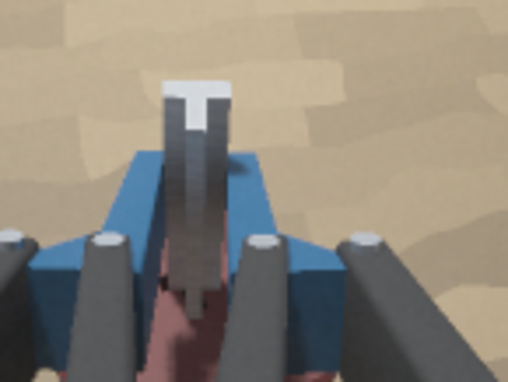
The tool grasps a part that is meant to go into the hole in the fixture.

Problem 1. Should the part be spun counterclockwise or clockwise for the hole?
Counterclockwise
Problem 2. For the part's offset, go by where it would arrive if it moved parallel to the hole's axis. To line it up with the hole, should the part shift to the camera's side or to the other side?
the other side
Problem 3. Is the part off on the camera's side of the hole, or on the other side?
the camera's side
